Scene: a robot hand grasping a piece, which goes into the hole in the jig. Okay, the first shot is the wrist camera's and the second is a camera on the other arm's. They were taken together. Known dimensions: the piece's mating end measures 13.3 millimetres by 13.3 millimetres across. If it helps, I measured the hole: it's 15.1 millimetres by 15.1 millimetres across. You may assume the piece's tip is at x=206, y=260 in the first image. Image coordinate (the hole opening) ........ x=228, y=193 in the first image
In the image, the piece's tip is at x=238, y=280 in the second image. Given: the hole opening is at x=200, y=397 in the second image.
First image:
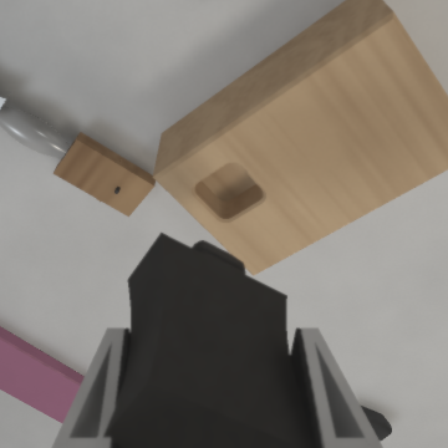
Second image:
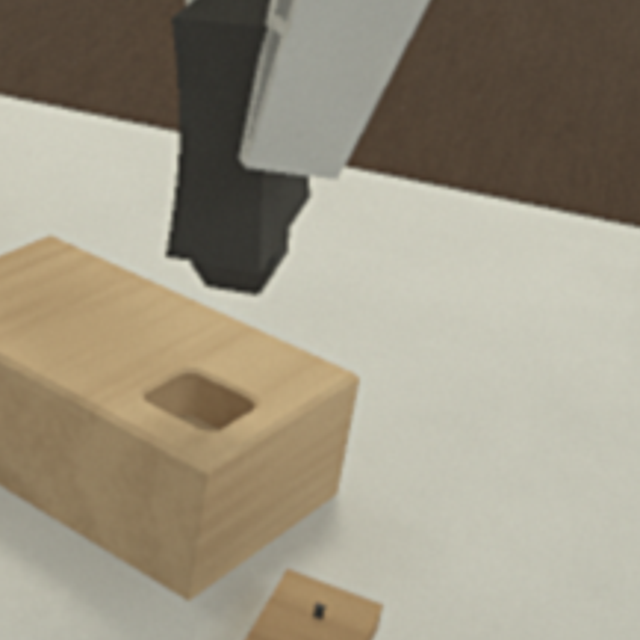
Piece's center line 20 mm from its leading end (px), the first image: x=209, y=323
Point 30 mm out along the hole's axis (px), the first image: x=230, y=271
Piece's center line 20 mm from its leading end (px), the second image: x=243, y=163
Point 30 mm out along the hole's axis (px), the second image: x=224, y=238
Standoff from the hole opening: 25 mm
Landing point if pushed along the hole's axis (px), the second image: x=217, y=415
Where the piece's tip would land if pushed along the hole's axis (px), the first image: x=209, y=197
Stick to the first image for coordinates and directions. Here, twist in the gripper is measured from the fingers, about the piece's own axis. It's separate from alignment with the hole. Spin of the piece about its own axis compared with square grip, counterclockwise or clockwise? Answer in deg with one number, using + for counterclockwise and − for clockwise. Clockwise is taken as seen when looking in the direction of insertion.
-32
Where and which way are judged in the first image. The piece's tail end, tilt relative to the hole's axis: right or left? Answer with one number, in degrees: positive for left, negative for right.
-3
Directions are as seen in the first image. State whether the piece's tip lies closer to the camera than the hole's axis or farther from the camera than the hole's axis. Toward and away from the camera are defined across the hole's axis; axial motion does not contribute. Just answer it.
Farther
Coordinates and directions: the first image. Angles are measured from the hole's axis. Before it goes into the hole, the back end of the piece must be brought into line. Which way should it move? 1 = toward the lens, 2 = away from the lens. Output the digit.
2
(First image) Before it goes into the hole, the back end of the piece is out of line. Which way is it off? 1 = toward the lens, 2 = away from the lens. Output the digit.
1
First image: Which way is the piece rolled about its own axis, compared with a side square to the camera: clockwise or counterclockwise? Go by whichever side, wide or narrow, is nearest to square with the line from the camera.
Clockwise
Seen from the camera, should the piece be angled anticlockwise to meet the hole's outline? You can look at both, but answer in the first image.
No
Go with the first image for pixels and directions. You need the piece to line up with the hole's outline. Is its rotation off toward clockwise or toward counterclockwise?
It's off toward counterclockwise.
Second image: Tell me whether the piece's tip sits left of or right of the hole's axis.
Right
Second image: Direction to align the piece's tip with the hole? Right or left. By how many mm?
3 mm left
